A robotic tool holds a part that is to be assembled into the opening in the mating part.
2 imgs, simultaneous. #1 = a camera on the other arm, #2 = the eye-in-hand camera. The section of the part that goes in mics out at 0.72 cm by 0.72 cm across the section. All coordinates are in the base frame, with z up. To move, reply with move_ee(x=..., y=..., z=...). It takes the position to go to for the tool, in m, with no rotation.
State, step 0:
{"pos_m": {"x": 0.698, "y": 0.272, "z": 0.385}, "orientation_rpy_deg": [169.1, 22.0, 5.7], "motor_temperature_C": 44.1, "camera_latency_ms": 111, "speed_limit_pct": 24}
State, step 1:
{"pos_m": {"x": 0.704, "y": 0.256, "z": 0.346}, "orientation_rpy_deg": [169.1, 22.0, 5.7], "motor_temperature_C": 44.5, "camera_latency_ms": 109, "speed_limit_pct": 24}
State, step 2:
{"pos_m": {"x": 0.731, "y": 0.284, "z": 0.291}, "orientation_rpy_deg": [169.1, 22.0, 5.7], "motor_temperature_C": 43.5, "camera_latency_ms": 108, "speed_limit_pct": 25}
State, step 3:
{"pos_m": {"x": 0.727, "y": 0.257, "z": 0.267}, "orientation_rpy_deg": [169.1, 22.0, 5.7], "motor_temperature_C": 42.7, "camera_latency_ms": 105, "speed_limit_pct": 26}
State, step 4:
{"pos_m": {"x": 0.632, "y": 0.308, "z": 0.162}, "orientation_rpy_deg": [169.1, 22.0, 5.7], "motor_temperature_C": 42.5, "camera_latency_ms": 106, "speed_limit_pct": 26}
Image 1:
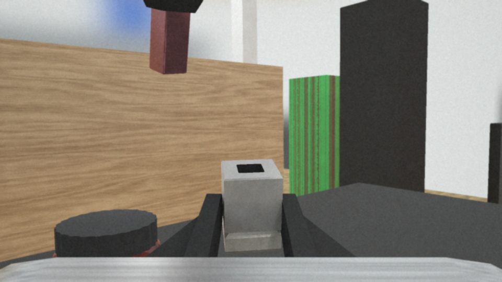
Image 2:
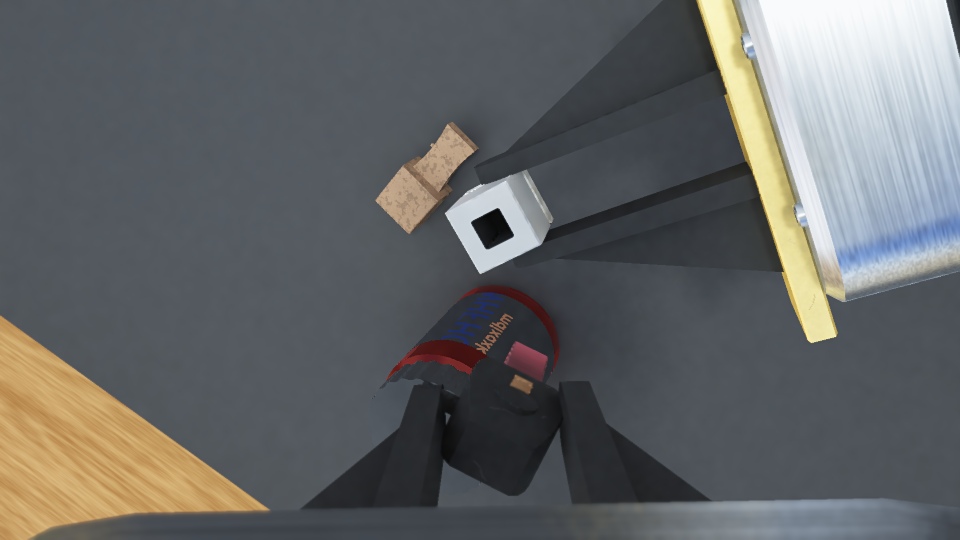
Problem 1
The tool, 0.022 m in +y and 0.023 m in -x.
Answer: move_ee(x=0.609, y=0.330, z=0.162)

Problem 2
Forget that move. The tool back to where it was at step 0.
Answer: move_ee(x=0.698, y=0.272, z=0.385)

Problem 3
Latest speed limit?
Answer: 26%
